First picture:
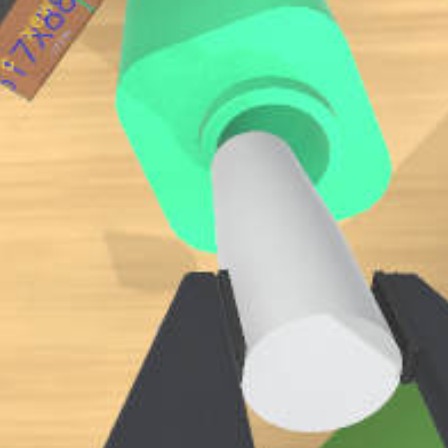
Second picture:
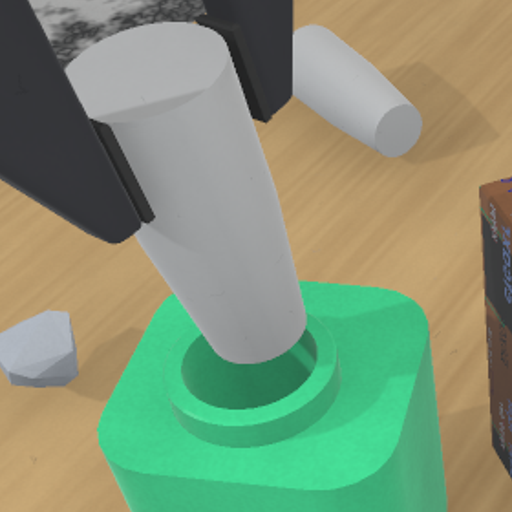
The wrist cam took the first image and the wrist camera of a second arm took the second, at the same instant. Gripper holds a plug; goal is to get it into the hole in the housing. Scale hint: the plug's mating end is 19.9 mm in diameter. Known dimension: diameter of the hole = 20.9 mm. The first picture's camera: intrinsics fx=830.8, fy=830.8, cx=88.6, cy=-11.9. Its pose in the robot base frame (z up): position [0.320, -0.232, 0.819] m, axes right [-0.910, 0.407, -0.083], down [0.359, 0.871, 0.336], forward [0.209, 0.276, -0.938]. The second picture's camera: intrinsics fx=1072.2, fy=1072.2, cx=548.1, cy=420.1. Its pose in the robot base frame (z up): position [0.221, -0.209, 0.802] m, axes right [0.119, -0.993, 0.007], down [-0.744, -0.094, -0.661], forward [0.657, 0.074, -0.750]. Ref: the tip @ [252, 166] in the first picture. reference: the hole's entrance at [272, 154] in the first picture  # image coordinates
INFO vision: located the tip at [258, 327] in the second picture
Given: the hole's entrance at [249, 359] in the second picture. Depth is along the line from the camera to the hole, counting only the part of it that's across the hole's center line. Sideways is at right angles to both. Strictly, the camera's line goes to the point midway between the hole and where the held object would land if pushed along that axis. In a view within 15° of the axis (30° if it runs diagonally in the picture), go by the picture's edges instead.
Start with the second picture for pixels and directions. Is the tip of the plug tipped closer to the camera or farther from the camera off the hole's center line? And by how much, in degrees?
1° farther

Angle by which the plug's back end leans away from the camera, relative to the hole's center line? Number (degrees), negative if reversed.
-1

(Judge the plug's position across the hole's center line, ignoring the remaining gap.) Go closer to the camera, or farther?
Closer.

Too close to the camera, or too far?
Too far.

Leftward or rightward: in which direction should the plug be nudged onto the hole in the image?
Leftward
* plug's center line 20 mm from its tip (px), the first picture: [277, 241]
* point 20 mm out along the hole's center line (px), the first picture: [287, 219]
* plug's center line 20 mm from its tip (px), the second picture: [214, 230]
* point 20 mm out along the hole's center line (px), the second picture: [221, 260]
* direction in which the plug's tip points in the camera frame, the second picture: [0.10, 0.62, 0.78]
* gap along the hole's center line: 3.3 mm
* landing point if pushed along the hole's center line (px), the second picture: [262, 342]
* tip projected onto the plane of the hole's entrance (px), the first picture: [250, 157]

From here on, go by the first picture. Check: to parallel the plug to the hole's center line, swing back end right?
no
